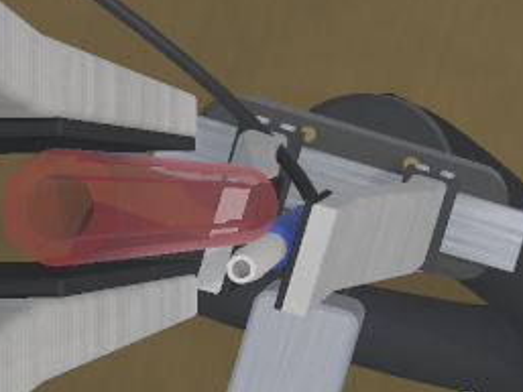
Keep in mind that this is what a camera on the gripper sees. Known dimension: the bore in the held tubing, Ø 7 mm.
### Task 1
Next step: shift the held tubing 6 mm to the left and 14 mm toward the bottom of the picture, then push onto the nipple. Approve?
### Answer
Not yet. Swing the held tubing's tail end 8° to the right and 6° toward the bottom of the picture, pivoting on its leading end. Then make that move, and push it straight on.
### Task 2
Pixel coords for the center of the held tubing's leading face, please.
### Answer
[238, 204]
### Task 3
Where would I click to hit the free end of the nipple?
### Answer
[241, 269]
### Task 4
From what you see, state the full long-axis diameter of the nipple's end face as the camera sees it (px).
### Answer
30 px
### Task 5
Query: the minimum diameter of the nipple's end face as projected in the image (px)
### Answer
28 px
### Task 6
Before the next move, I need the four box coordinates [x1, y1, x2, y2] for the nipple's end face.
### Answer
[226, 255, 256, 283]
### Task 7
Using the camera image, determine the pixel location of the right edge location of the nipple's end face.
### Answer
[256, 268]
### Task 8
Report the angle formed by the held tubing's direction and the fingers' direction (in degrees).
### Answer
0°
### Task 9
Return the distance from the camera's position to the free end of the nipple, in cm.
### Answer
19.4 cm
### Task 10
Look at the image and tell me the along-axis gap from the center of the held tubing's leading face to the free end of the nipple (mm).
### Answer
29 mm
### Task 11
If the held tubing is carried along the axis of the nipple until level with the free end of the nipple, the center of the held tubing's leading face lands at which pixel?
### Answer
[275, 188]
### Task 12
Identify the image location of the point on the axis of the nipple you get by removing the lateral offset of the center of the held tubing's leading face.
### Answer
[198, 300]
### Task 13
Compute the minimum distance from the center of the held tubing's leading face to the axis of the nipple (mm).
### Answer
16 mm
